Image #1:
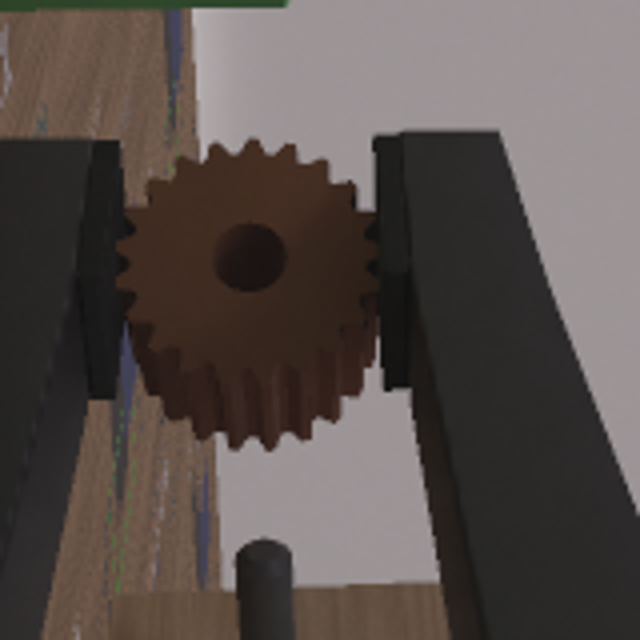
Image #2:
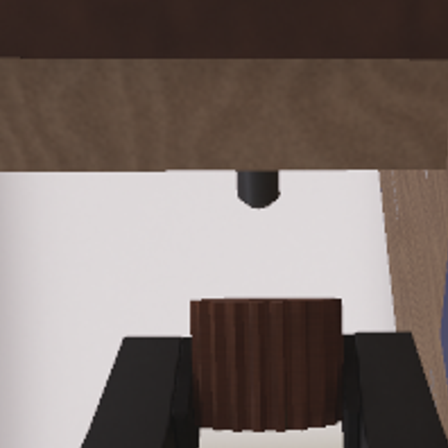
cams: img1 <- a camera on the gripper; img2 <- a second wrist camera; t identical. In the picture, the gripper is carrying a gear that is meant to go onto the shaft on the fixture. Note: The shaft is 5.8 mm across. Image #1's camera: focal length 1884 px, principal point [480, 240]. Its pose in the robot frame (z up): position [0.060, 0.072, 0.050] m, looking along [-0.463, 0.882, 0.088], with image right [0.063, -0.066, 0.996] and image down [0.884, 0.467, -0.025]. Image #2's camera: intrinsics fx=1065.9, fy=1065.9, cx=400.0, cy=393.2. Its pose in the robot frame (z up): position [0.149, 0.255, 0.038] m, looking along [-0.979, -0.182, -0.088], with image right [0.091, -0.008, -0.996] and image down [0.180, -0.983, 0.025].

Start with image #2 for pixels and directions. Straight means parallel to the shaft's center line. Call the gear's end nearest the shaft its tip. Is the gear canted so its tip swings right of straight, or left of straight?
Right
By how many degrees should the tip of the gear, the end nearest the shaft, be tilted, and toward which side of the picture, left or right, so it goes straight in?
2° to the left
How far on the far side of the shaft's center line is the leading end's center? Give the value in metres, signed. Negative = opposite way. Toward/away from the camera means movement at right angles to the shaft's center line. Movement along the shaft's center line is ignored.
+0.0086
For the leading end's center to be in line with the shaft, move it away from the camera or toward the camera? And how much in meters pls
0.0086 m toward
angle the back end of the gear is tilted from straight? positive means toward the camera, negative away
+29°
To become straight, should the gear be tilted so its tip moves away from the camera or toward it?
It should be tilted so its tip moves toward the camera.
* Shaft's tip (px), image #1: [263, 550]
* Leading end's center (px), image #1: [256, 336]
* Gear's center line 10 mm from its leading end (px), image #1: [252, 296]
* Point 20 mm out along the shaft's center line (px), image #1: [255, 399]
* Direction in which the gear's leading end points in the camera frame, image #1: [-0.08, 0.41, 0.91]
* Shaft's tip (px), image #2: [259, 203]
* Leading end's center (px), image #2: [266, 299]
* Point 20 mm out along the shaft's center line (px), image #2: [265, 325]
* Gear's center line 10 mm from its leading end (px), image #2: [268, 363]
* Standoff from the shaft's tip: 0.0206 m
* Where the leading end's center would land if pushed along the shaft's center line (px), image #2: [260, 176]
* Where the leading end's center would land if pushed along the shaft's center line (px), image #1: [263, 490]
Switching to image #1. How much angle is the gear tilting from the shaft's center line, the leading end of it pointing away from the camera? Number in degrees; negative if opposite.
+30
